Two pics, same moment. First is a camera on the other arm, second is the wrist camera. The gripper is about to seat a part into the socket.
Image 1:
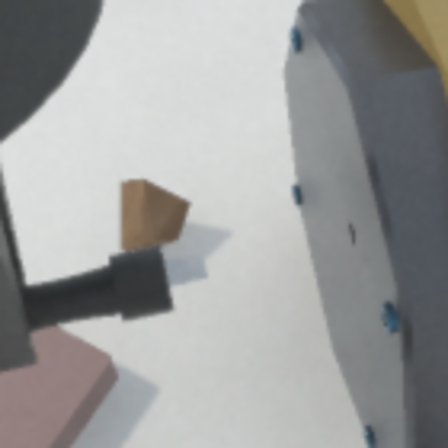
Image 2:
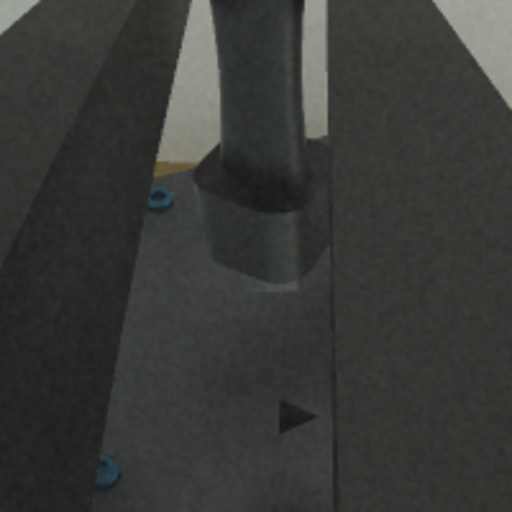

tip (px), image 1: (206, 269)
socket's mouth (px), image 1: (352, 232)
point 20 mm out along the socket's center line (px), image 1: (249, 254)
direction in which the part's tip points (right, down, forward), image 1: [0.97, -0.21, 0.08]
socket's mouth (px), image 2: (292, 416)
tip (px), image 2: (272, 281)
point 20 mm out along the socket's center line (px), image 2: (286, 328)
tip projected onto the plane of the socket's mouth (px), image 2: (283, 415)
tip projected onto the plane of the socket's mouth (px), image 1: (354, 238)
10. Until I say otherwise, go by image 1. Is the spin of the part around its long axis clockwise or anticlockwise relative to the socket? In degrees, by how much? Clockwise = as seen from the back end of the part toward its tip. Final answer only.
clockwise, 27°
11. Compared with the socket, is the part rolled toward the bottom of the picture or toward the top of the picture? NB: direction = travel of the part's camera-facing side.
down
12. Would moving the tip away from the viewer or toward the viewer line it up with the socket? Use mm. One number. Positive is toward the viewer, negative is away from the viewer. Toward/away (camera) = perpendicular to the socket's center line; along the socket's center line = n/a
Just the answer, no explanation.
-0.6
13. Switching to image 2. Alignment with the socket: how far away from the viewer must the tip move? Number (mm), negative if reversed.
-0.2
